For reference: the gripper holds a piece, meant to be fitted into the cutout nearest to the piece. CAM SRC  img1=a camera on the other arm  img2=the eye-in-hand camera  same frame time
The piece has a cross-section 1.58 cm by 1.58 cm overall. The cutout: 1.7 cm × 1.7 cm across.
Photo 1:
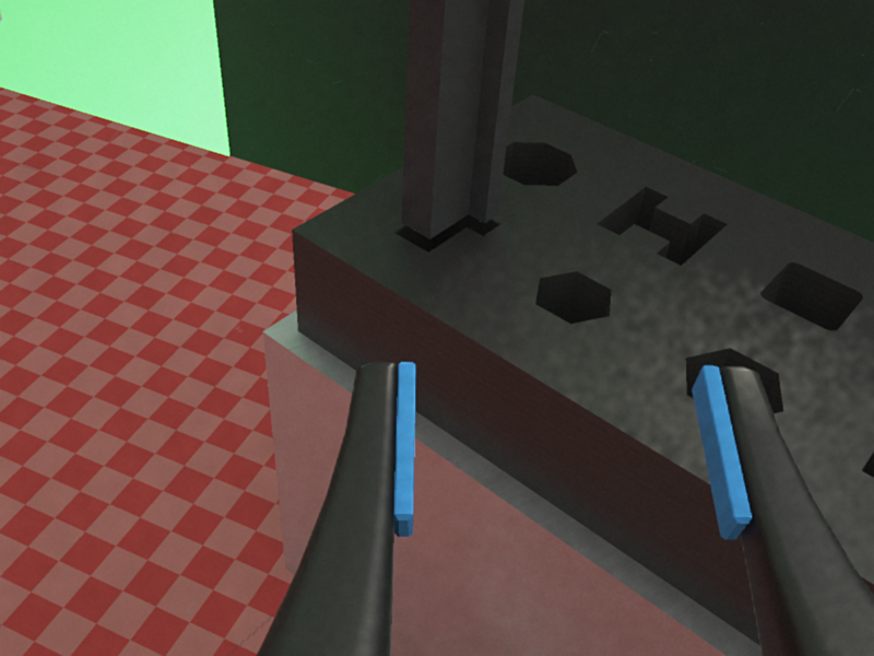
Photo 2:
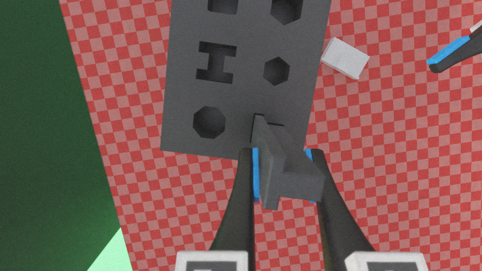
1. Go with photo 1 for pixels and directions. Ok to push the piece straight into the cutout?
Yes. It's lined up and straight, so push it straight in.
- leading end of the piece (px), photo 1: (441, 216)
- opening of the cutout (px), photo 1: (440, 223)
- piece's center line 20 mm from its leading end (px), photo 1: (448, 126)
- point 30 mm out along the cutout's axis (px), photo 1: (450, 84)
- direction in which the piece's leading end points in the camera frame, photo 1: [-0.06, 0.74, 0.67]
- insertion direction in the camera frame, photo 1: [-0.06, 0.74, 0.67]
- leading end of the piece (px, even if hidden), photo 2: (267, 130)
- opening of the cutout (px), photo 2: (267, 130)
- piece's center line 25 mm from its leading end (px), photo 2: (272, 141)
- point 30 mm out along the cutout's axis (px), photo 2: (273, 143)
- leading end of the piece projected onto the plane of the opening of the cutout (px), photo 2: (266, 130)
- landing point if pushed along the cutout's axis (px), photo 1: (441, 223)
